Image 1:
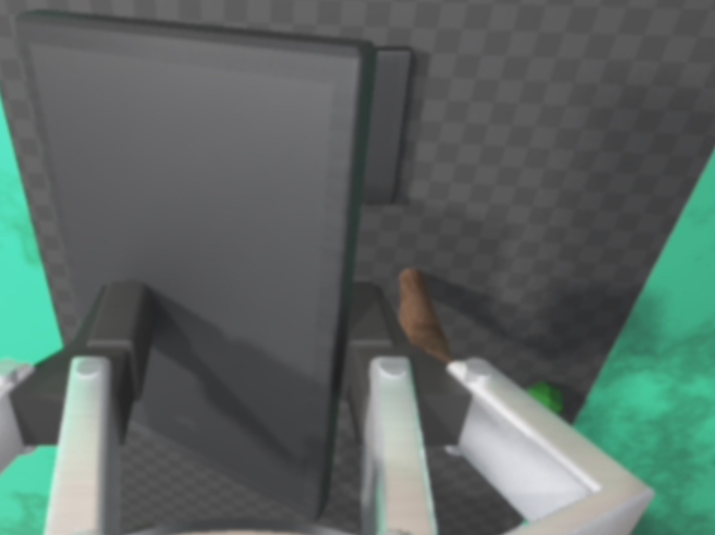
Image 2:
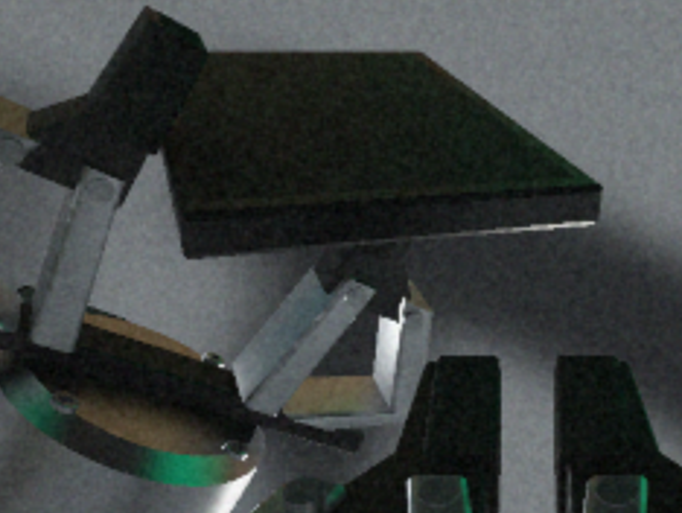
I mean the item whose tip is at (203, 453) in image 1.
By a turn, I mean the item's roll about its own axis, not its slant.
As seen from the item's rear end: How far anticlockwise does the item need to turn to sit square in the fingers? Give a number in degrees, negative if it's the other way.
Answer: 31

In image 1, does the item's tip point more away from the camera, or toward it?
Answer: Away
